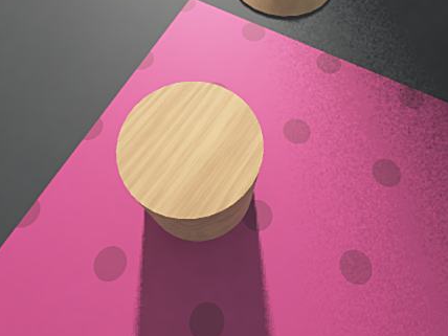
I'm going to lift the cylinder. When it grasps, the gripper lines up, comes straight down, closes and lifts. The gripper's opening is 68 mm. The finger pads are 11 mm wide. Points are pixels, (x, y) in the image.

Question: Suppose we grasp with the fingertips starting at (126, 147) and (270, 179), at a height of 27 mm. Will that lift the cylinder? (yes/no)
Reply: yes
